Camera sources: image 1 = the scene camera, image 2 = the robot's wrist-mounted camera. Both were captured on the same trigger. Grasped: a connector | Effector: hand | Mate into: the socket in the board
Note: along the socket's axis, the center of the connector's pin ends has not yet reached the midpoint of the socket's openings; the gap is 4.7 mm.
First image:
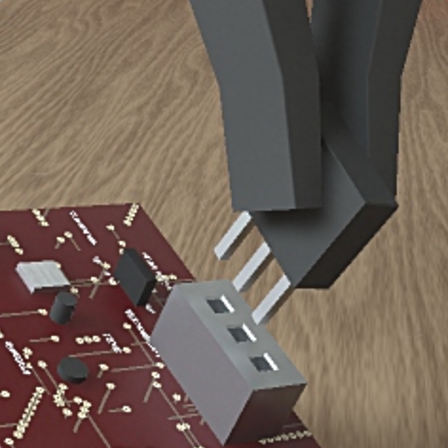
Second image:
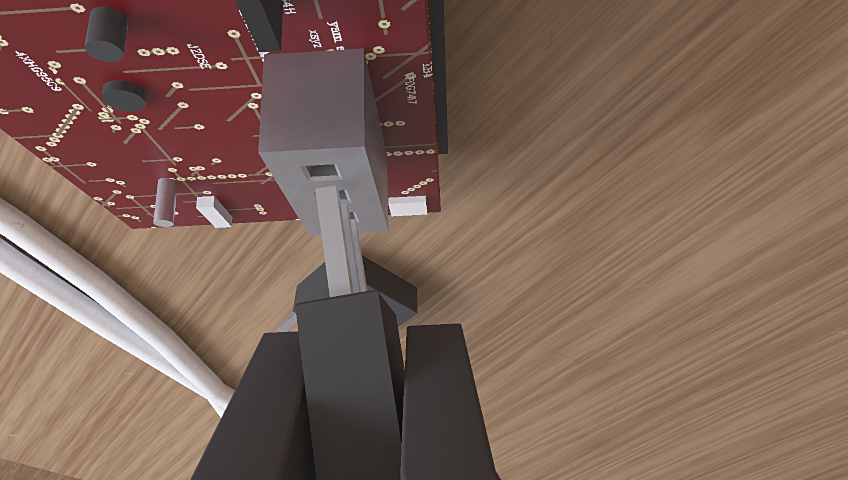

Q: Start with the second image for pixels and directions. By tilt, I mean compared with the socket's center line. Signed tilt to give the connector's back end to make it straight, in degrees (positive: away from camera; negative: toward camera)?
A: -6°
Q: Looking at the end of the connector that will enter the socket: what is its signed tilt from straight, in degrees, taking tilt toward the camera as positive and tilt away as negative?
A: 6°
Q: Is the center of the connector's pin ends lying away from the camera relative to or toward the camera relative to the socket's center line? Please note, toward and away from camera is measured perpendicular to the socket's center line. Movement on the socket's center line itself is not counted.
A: toward
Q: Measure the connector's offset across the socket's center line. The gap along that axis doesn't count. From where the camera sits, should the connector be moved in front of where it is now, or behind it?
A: behind
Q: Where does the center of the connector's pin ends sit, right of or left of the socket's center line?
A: right
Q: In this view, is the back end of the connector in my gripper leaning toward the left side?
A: No
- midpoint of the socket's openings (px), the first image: (240, 332)
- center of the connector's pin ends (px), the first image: (239, 287)
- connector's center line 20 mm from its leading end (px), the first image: (299, 212)
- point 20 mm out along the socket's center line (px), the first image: (283, 249)
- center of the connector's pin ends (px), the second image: (338, 207)
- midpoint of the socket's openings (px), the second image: (332, 197)
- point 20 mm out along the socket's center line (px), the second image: (331, 335)
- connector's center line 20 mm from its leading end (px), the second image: (360, 361)
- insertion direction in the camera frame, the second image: [-0.04, -0.94, 0.35]
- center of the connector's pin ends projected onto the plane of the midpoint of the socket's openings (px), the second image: (338, 175)
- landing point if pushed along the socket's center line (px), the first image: (229, 306)
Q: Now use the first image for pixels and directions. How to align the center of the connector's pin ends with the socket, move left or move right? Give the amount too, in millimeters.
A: 4 mm right
